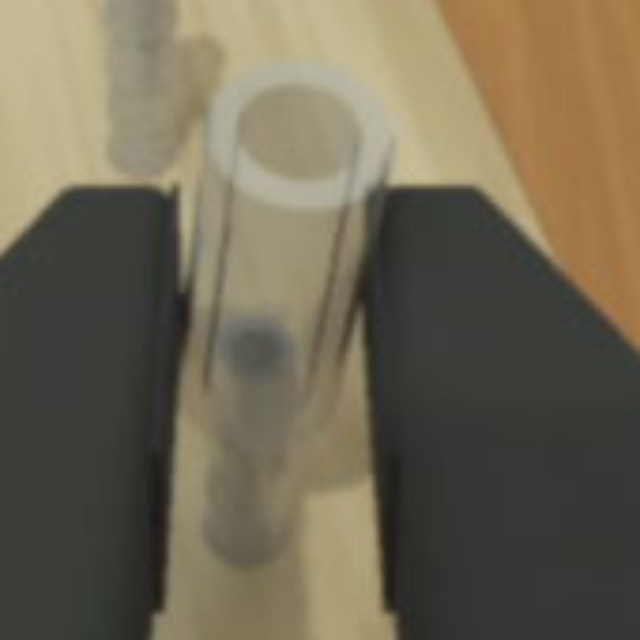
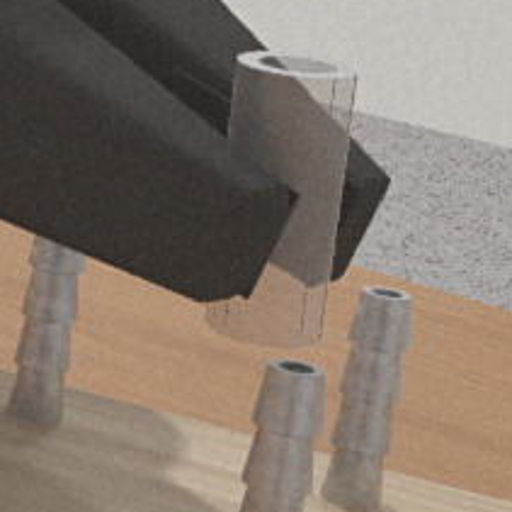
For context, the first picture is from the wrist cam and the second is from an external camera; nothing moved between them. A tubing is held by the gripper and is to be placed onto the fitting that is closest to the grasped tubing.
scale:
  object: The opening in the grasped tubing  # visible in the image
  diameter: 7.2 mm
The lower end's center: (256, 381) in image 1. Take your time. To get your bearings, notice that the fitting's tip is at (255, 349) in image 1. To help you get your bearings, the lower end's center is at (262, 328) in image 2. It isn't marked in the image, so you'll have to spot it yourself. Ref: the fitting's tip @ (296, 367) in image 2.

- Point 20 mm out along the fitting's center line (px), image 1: (266, 163)
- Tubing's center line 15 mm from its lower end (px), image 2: (282, 176)
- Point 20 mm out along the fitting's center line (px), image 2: (331, 160)
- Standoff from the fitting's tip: 2.6 mm
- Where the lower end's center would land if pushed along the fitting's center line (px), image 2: (258, 354)
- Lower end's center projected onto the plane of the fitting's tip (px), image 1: (255, 403)
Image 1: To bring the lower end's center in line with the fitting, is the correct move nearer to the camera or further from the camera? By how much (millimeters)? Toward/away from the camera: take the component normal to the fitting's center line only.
Further, 4.2 mm
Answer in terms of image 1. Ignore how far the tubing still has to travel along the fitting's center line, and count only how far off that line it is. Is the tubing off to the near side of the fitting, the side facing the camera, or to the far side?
near
